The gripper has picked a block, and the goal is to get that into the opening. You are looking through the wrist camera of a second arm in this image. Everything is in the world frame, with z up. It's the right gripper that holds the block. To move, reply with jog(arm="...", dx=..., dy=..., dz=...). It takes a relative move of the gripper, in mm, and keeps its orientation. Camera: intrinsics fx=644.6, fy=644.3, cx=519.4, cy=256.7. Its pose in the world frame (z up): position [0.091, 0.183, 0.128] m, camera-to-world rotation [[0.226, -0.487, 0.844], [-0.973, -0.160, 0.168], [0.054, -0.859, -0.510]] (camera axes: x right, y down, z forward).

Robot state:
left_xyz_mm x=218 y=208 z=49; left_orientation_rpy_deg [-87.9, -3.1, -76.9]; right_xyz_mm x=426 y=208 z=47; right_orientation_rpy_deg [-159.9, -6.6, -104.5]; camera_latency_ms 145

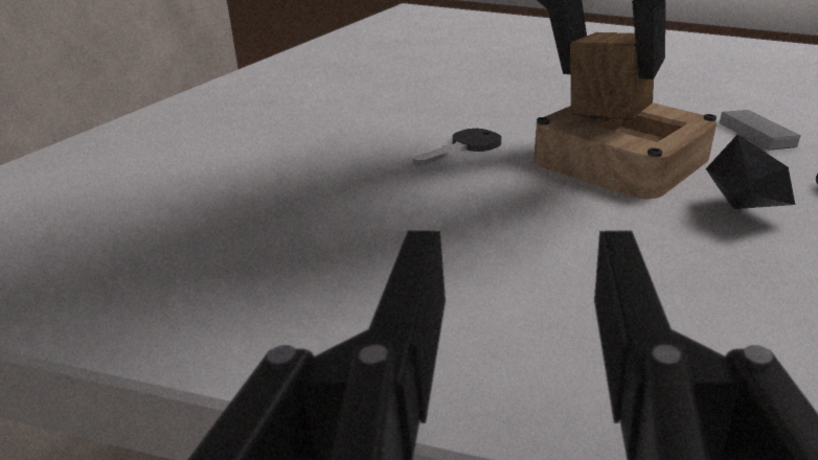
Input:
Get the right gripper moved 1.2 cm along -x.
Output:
jog(arm="right", dx=-12, dy=0, dz=0)
